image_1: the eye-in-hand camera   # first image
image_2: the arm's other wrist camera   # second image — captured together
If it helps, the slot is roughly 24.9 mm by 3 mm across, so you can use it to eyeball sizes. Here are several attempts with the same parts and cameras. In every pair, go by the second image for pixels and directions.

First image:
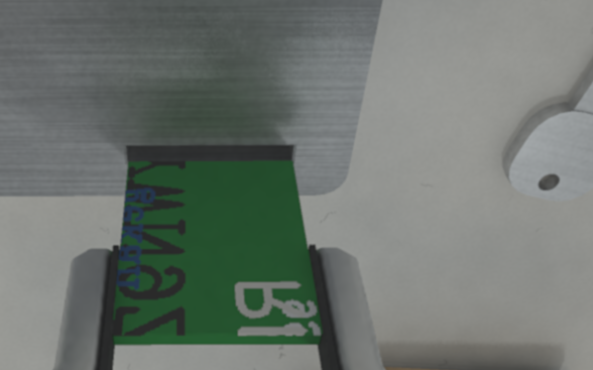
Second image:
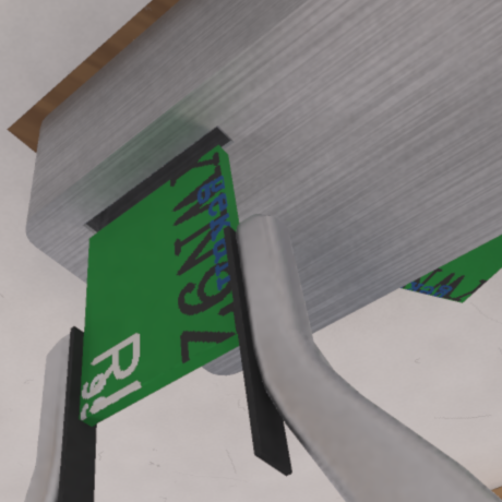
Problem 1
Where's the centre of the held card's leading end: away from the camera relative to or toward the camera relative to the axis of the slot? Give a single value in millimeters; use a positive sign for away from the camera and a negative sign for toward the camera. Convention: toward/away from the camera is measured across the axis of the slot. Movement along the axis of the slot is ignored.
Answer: 0
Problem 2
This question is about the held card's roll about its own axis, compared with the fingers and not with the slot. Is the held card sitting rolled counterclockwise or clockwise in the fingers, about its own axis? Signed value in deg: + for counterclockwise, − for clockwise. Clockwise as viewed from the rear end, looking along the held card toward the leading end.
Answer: 0
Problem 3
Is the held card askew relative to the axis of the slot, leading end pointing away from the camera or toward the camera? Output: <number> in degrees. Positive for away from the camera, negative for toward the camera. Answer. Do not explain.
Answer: 0
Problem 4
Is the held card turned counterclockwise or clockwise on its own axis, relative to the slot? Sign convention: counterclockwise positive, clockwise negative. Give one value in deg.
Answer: 0

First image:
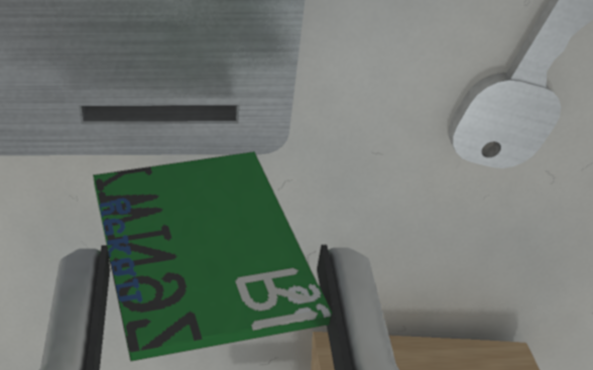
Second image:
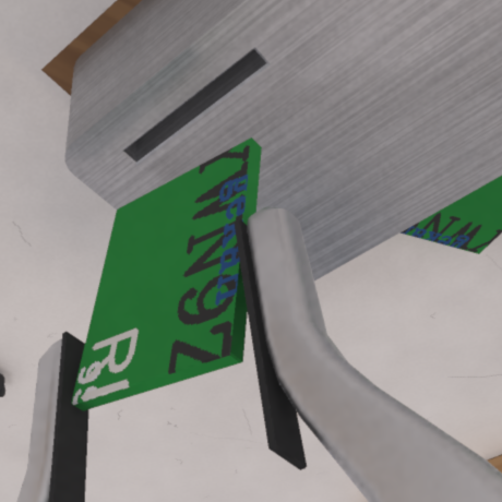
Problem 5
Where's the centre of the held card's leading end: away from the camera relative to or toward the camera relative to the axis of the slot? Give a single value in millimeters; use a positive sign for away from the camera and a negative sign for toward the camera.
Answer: 2
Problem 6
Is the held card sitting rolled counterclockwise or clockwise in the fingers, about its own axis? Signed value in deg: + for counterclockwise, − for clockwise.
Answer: 0
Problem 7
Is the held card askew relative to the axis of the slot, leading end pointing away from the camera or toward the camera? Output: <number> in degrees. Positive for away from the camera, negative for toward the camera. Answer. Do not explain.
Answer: -7
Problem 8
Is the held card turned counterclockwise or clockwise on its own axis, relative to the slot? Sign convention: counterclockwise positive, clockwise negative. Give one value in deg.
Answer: 0

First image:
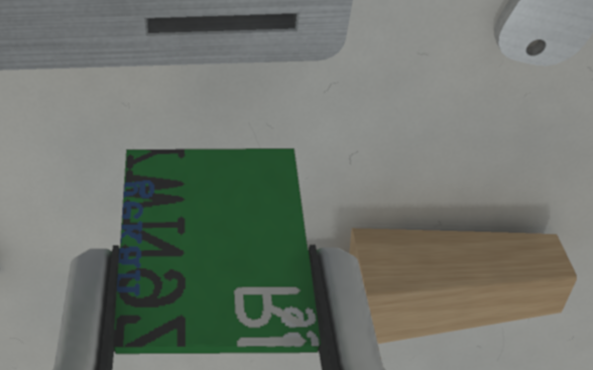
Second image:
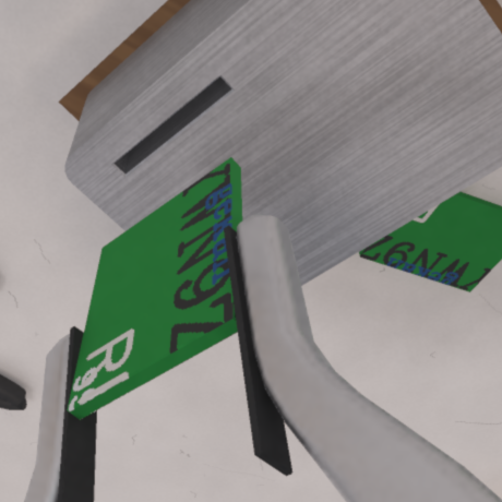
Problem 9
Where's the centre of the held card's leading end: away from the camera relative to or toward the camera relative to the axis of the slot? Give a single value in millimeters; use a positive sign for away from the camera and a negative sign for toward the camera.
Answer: -3
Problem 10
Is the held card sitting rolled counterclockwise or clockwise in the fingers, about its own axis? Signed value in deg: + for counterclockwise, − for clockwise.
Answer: 0
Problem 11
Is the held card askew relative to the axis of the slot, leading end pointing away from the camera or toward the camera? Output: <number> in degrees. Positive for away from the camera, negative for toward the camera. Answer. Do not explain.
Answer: 0
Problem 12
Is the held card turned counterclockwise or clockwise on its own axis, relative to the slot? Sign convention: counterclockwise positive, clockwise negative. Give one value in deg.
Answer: -2
